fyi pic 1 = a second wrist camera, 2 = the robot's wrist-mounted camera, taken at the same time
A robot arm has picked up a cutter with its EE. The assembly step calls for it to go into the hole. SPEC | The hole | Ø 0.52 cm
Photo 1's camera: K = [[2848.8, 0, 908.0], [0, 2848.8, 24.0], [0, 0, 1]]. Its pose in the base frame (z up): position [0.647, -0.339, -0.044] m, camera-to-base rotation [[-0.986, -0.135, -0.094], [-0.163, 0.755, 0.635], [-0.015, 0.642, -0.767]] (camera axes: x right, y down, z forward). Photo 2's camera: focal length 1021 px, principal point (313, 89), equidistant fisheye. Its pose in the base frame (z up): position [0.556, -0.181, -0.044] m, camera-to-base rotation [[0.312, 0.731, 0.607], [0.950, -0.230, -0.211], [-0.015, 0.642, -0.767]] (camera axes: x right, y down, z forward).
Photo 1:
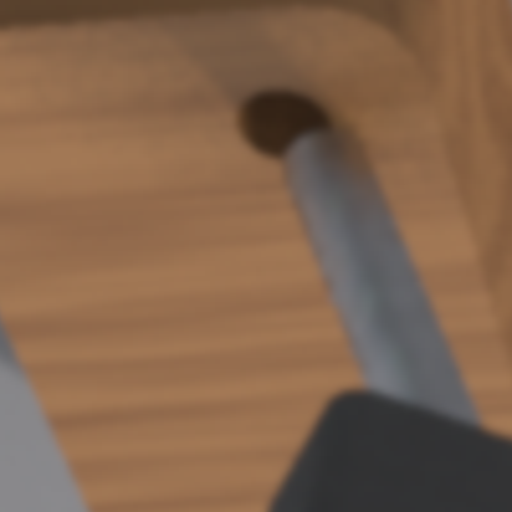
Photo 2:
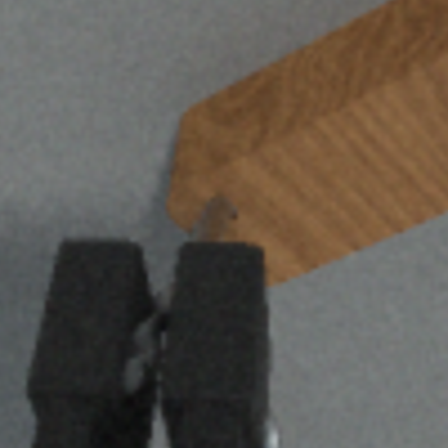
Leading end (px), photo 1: (320, 153)
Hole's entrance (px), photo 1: (284, 126)
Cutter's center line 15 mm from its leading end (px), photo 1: (407, 365)
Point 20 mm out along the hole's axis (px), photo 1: (208, 407)
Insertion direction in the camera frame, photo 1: [0.01, -0.64, 0.77]
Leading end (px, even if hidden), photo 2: (221, 207)
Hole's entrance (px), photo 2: (222, 212)
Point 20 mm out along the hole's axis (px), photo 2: (211, 311)
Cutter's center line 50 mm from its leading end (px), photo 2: (141, 359)
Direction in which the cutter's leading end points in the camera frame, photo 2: [0.10, -0.24, 0.97]
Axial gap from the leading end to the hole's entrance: 1 mm
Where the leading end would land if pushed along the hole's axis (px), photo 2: (221, 203)
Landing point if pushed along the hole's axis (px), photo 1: (323, 141)

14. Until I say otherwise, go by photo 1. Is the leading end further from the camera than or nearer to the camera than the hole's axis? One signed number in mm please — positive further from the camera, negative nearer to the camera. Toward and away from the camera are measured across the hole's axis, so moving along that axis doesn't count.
0
